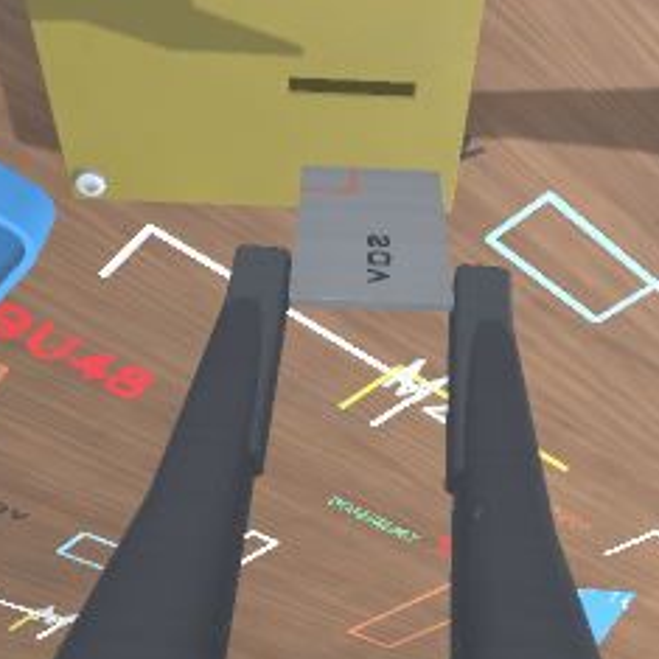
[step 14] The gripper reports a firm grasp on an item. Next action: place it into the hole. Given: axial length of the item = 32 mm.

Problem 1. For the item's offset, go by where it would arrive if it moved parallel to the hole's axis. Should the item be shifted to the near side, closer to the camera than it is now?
Yes
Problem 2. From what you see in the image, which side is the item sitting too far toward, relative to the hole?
The right
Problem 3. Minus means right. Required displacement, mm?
4.1 mm
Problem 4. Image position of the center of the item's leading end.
(370, 172)
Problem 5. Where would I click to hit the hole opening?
(350, 88)
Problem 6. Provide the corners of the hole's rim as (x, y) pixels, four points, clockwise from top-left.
(287, 78), (413, 84), (412, 97), (287, 92)
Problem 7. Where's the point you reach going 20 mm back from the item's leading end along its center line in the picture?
(371, 249)
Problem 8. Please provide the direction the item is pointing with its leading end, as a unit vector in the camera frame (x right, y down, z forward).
[0.00, -0.65, 0.76]
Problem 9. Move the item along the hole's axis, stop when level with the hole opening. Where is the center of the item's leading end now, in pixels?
(370, 94)
